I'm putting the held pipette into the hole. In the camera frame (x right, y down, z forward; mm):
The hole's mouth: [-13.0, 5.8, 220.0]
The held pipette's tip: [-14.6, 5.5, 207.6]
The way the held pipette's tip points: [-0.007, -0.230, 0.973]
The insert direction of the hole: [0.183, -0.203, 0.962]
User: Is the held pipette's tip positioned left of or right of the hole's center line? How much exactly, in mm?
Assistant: Right, 1 mm

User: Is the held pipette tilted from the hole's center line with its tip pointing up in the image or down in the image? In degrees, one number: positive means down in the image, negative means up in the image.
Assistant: -1

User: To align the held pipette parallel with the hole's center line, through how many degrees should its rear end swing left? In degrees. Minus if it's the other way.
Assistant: 11

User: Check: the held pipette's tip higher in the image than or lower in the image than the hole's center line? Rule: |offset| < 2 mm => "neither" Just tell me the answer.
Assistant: Higher
